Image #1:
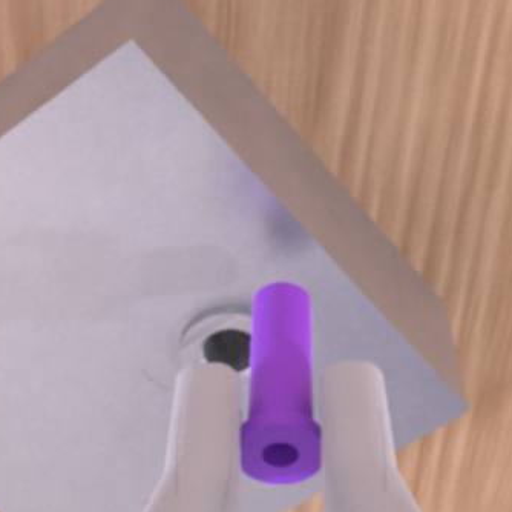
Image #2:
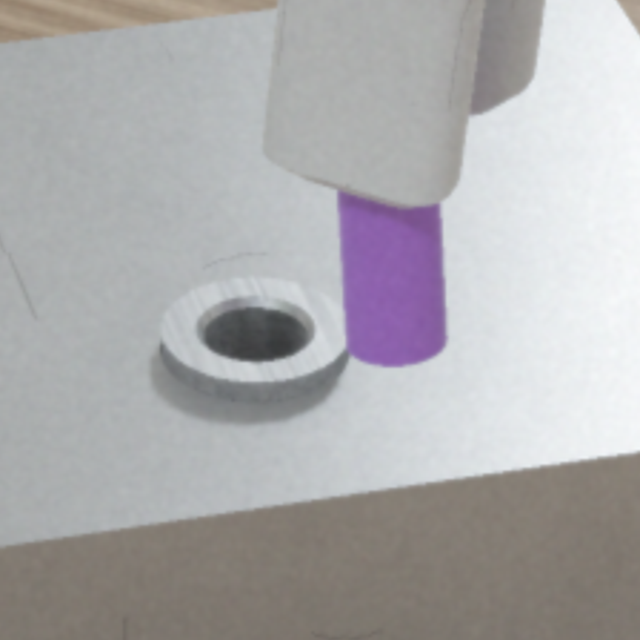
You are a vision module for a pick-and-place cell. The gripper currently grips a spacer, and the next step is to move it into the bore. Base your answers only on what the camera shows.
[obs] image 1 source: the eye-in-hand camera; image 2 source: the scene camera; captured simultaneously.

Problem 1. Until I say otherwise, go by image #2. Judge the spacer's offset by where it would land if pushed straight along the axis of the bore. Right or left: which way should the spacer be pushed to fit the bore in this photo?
It should be pushed to the left.
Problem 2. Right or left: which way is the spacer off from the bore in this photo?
It's off to the right.
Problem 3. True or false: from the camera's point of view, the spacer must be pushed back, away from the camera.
True
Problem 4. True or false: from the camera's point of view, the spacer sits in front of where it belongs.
True
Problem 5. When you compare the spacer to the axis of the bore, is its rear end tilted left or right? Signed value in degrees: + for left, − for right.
4
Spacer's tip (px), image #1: (282, 304)
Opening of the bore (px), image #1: (230, 354)
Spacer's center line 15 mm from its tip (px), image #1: (281, 387)
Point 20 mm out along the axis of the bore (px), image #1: (226, 454)
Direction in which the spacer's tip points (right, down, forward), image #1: [0.00, -0.59, 0.81]
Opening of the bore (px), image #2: (255, 328)
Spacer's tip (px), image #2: (396, 340)
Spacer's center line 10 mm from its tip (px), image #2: (390, 227)
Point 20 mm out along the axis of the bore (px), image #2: (258, 113)
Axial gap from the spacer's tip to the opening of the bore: 7.2 mm
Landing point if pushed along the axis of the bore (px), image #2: (394, 418)
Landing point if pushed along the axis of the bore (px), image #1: (281, 272)
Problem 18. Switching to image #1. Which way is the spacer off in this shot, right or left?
It's off to the right.
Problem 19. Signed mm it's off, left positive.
-7.2 mm
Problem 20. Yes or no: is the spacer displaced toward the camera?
Yes
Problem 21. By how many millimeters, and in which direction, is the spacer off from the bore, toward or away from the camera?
14.9 mm toward the camera
